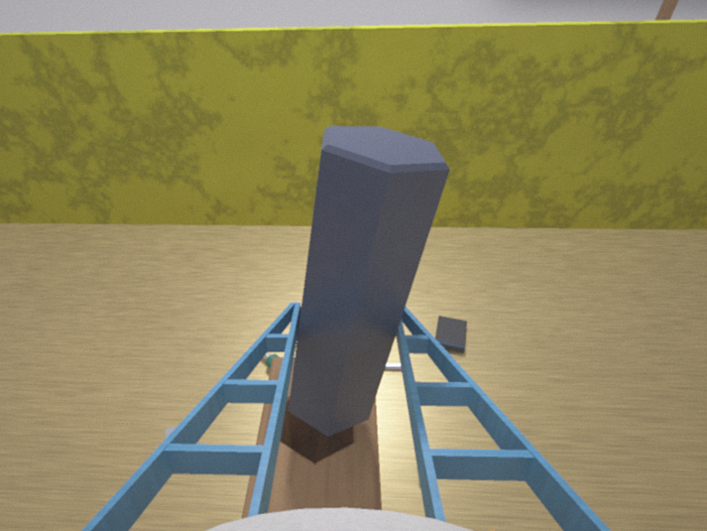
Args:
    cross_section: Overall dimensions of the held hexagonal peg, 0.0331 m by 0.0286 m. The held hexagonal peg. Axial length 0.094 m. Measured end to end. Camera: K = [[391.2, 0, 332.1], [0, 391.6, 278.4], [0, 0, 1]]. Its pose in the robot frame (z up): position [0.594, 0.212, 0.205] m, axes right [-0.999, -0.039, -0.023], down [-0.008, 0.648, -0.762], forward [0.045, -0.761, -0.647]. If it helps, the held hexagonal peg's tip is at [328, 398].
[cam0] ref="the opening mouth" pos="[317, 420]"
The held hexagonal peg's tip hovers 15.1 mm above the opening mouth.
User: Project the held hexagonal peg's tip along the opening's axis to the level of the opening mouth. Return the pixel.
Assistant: [329, 419]
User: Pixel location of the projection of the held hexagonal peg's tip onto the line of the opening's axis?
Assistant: [315, 398]
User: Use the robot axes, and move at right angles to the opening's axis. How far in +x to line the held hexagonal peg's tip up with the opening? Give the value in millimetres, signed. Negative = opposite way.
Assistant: 4.9
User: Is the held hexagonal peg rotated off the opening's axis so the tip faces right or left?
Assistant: left
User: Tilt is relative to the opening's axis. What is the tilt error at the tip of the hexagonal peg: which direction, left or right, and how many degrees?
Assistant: Left, 10.0°
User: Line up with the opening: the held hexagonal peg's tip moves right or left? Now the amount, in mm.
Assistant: 4.9 mm left
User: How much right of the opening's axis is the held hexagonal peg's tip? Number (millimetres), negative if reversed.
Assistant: 4.9
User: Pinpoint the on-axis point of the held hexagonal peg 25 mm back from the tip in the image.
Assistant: [339, 350]
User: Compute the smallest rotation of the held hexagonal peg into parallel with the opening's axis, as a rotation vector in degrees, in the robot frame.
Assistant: [-5, 9, 0]
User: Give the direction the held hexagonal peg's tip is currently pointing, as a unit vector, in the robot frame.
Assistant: [0.16, 0.09, -0.98]
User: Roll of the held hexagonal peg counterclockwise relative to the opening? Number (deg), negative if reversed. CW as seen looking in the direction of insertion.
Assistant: 0.6
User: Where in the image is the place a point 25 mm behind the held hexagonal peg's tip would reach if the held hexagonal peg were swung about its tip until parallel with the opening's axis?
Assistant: [326, 355]
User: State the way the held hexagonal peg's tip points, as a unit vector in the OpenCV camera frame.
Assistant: [-0.14, 0.81, 0.57]
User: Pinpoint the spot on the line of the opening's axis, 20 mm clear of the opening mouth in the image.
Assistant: [314, 390]
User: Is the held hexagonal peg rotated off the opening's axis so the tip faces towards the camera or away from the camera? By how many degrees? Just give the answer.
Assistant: 4.3° towards
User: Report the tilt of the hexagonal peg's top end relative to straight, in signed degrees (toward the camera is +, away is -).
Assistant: -4.3°
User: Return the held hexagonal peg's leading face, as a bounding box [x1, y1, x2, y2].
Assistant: [291, 368, 364, 432]
